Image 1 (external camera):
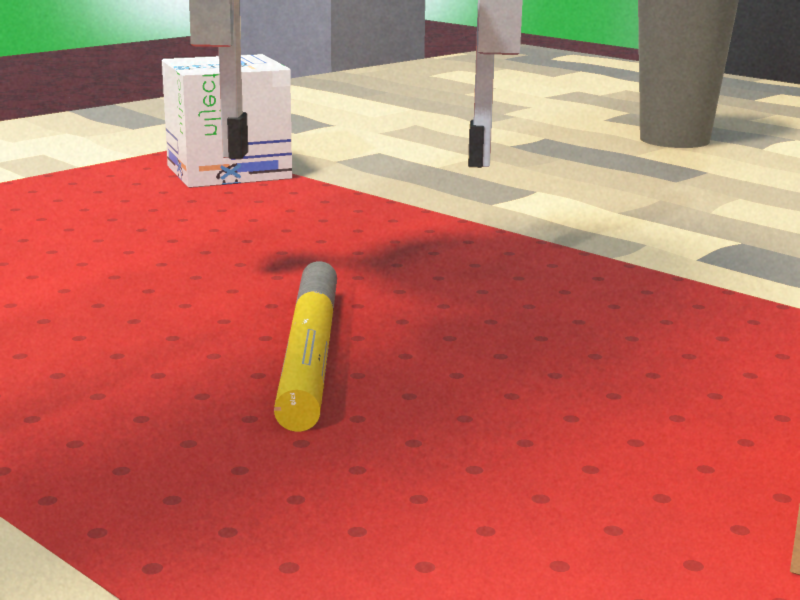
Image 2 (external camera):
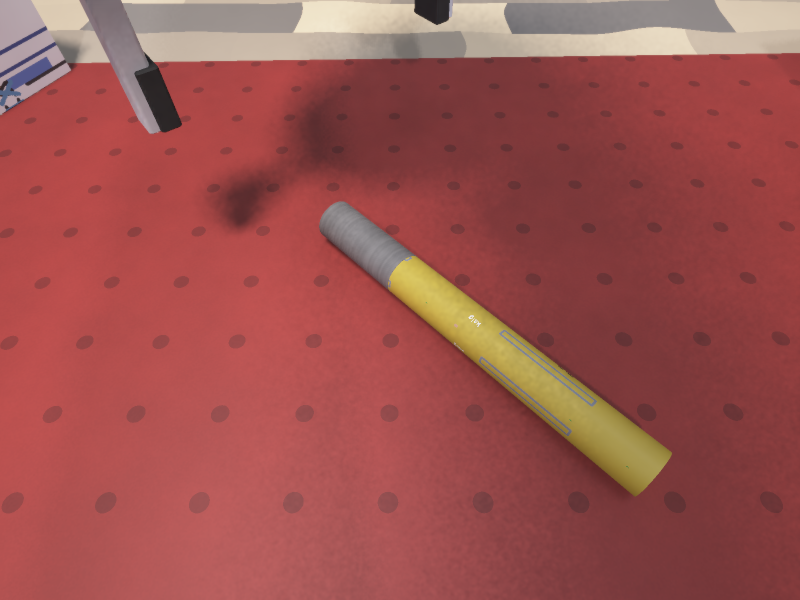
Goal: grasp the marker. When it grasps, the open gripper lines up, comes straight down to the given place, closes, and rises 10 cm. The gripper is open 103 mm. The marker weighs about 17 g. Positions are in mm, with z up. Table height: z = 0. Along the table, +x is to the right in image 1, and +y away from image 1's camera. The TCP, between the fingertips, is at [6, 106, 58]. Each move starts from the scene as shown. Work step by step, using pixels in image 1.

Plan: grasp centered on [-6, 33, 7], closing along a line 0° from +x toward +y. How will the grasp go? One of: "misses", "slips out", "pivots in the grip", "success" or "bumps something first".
Open fingertips: [199, 317] and [446, 321]
Their height above the table: 7 mm
Way in: clear.
The fingers overlap it by 9 mm from their tips.
Width at the pads: 15 mm
Once gripped, the pads press on it head-on.
Weight: about 17 g
Center of mass: [309, 335], 20 mm horizontally from the middle of where it's gripped
The pads can hold that.
Answer: success

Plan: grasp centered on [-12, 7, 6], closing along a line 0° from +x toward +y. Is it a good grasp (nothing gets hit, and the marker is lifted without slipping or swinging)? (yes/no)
Open fingertips: [171, 343] and [431, 346]
Their height above the table: 6 mm
Way in: clear.
The fingers overlap it by 10 mm from their tips.
Width at the pads: 15 mm
Once gripped, the pads press on it head-on.
Weight: about 17 g
Center of mass: [309, 335], 6 mm horizontally from the middle of where it's gripped
The pads can hold that.
Answer: yes

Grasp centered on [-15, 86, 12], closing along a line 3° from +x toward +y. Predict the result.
Open fingertips: [195, 268] and [421, 267]
Their height above the table: 12 mm
Way in: clear.
The fingers overlap it by 4 mm from their tips.
They meet a corner or a slope.
That's too steep for friction to hold.
Answer: It slips out of the fingers as they lift.

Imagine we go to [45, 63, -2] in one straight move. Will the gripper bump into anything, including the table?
Path of the gripper's tip: [356, 159] to [441, 316]
Height above the table: 58 mm to -2 mm
After 63 mm, a finger hits the marker at [306, 267].
Answer: Yes.

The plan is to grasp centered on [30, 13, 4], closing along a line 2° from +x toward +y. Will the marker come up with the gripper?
Open fingertips: [279, 345] and [534, 345]
Their height above the table: 4 mm
Way in: clear.
The fingers overlap it by 12 mm from their tips.
Width at the pads: 15 mm
Once gripped, the pads press on it head-on.
Weight: about 17 g
Center of mass: [309, 335], 1 mm horizontally from the middle of where it's gripped
The pads can hold that.
Answer: Yes.
